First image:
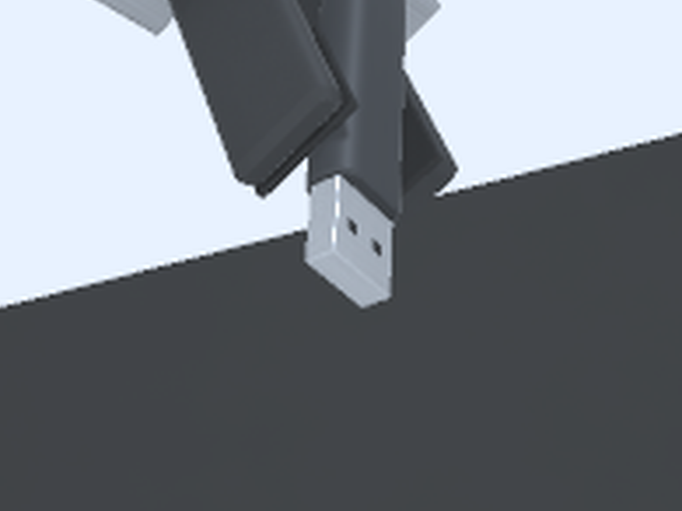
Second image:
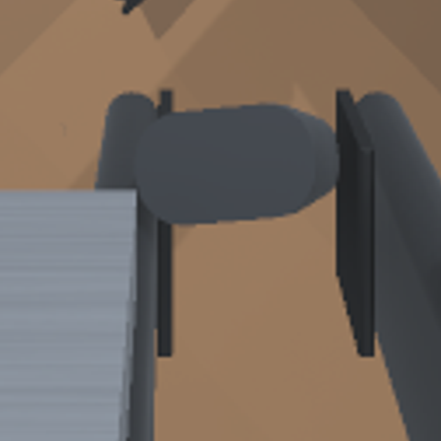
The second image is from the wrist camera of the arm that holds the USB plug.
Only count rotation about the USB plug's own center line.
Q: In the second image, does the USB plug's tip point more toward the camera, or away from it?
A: away
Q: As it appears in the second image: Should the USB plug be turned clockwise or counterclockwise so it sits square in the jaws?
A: clockwise
